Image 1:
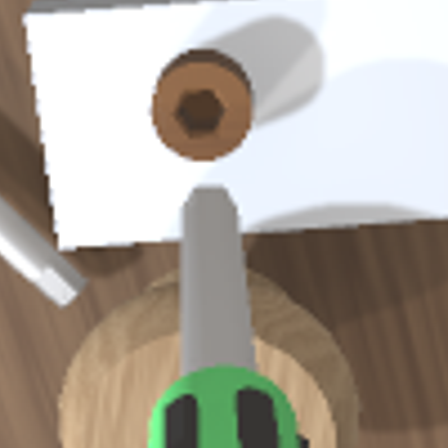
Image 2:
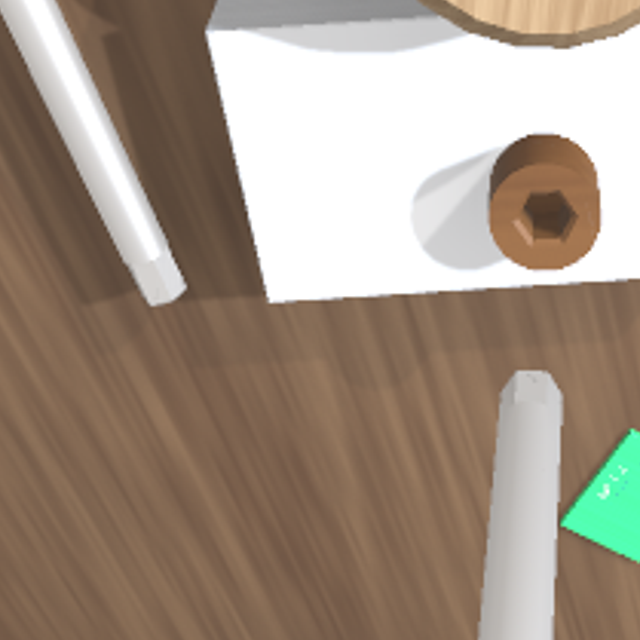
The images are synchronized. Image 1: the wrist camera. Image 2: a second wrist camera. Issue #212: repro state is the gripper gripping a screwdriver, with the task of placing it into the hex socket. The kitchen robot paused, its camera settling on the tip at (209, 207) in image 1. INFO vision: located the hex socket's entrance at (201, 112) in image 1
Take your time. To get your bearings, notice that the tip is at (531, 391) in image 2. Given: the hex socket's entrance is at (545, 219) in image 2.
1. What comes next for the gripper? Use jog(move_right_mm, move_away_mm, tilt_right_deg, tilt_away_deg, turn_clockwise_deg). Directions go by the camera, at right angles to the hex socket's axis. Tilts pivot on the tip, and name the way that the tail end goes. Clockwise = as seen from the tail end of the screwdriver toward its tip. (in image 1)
jog(-3.1, -0.4, -3, 1, -6)
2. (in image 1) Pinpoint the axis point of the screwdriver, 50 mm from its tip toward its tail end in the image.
(216, 319)
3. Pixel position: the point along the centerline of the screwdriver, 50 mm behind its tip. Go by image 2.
(518, 598)
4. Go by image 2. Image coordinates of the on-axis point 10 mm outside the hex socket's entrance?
(546, 245)
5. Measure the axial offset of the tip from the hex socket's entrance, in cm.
5.93 cm
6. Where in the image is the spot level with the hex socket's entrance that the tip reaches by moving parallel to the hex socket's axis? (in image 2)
(529, 215)
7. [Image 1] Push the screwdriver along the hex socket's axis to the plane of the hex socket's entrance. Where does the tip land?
(216, 116)
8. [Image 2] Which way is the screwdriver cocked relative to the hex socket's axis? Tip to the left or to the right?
right
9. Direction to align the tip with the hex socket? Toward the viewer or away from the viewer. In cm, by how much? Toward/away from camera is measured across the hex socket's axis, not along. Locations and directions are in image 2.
away, 0.09 cm
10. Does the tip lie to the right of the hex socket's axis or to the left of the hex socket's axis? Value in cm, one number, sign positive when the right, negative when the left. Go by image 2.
-0.30
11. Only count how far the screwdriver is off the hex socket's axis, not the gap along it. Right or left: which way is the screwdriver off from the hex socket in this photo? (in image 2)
It's off to the left.
